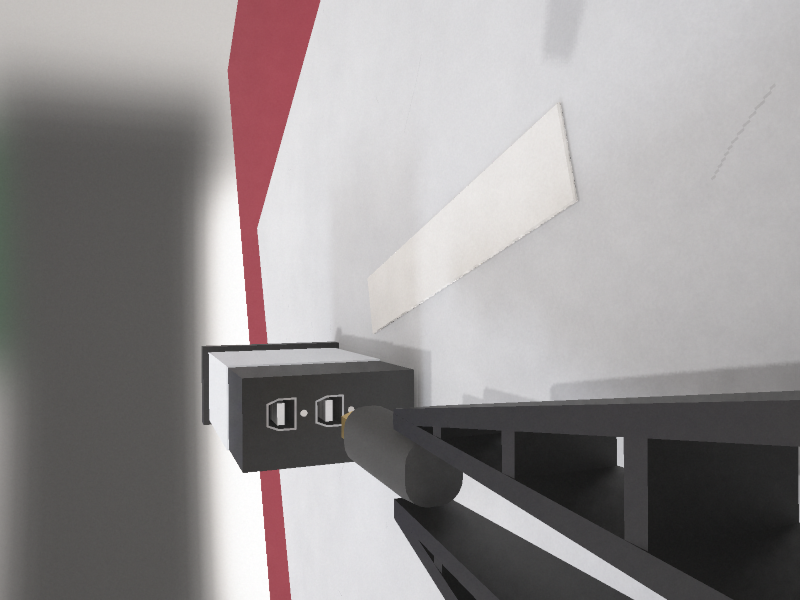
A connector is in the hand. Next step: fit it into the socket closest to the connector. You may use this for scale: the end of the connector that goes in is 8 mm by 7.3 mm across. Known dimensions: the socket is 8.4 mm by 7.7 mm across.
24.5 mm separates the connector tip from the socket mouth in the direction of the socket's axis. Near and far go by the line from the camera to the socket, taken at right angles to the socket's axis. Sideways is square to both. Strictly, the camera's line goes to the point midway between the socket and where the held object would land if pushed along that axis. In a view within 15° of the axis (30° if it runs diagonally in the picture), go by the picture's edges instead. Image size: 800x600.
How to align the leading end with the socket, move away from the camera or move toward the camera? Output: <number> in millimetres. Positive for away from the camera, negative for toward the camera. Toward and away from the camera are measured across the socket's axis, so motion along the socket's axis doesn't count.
0.0

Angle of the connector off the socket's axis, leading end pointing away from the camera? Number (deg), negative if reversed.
0

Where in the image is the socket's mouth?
[329, 411]

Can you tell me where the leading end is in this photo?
[354, 425]

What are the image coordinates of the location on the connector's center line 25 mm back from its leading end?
[387, 444]

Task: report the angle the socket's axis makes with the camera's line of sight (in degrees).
18

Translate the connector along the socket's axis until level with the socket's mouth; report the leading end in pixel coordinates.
[329, 411]

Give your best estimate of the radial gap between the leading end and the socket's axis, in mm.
0.0

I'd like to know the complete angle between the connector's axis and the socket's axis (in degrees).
0
